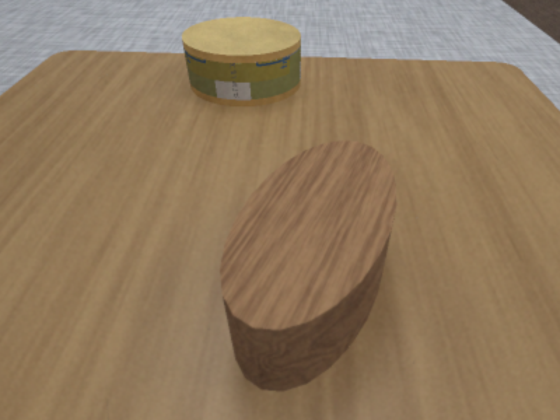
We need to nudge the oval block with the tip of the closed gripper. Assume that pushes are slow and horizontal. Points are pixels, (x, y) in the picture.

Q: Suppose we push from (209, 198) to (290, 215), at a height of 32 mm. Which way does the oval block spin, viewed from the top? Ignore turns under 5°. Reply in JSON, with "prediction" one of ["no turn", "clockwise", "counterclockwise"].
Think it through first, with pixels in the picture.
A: In the picture, it goes mostly right.
The center of mass is at (316, 246). Projected to the push's height, it's at (318, 220).
The push's line passes through the center of mass.
Pushing right, through the center of mass, slides it with almost no turn.
Answer: {"prediction": "no turn"}
